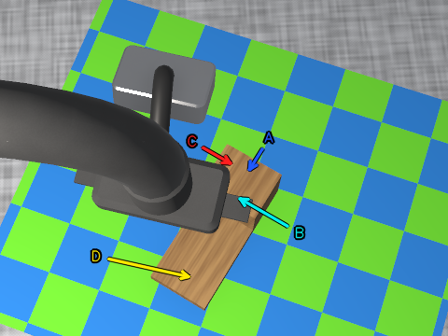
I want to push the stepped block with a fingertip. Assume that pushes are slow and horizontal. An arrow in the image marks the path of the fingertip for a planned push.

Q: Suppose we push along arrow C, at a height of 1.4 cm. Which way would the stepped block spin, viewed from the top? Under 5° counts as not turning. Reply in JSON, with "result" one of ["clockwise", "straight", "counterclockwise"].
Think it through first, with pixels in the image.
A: The push goes from [202, 147] to [230, 163].
In the image, it goes mostly right.
The center of mass is at [229, 207].
The push's line passes above the center of mass.
Pushing right, above the center of mass, turns it clockwise.
Answer: {"result": "clockwise"}
